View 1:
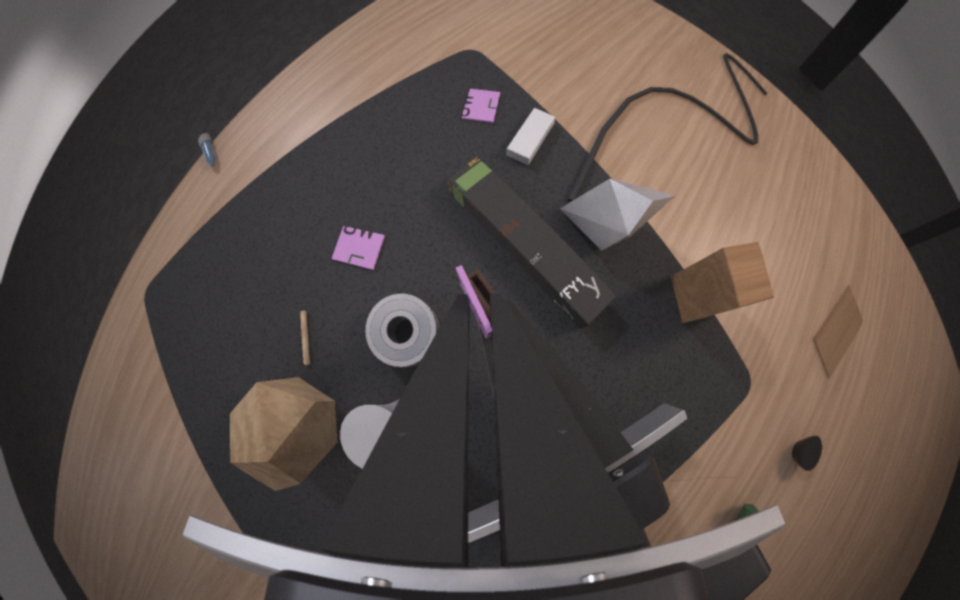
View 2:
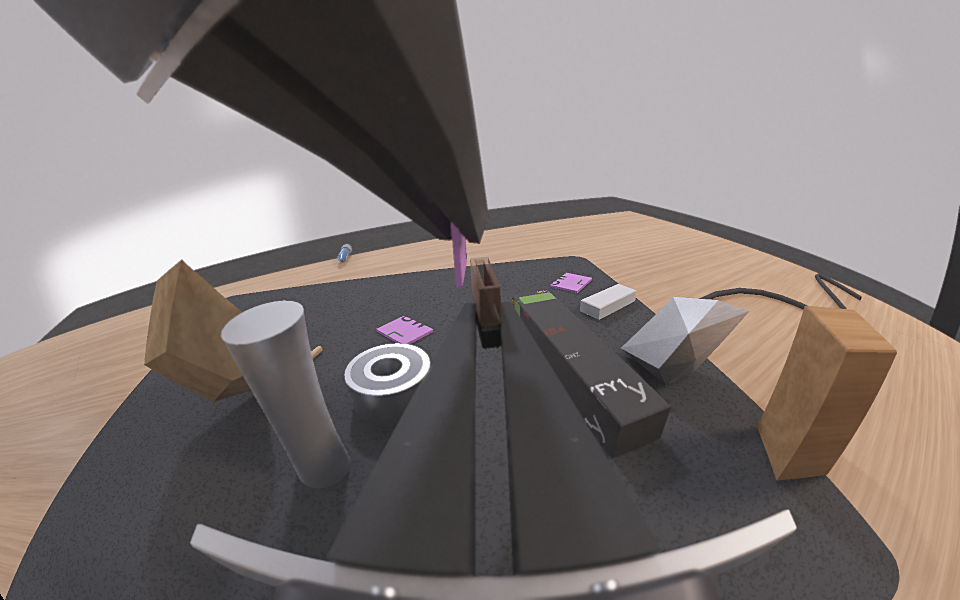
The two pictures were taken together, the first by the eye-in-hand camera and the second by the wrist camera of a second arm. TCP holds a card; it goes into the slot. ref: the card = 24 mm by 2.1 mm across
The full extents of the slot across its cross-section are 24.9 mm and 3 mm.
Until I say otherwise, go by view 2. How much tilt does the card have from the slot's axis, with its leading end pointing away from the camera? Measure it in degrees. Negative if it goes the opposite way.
0

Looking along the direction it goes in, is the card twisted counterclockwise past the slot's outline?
No.

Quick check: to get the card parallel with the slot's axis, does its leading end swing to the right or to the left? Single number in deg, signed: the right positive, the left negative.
0

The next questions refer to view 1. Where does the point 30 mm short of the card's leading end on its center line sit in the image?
(474,299)

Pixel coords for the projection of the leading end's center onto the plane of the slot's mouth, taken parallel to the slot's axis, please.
(475,311)

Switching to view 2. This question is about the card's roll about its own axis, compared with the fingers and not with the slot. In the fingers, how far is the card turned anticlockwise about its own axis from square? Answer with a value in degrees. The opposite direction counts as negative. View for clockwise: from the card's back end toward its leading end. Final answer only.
25

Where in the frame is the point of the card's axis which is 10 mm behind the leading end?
(460,245)

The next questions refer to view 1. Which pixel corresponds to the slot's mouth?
(490,300)

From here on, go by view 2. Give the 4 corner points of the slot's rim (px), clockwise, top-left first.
(475,259), (483,258), (493,285), (484,285)

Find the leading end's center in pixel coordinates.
(462,272)

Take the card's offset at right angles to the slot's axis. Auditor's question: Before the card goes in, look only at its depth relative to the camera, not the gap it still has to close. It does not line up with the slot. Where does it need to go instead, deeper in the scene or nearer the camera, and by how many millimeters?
Deeper in the scene, 1 mm

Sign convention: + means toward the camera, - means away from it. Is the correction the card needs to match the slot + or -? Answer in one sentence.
The correction is -.

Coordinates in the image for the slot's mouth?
(483,271)

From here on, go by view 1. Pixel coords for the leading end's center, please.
(475,311)

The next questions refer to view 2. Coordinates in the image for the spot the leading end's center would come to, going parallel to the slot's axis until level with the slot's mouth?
(462,273)

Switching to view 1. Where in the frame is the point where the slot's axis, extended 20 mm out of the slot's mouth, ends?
(492,292)

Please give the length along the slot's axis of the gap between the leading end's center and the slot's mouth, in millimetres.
0 mm
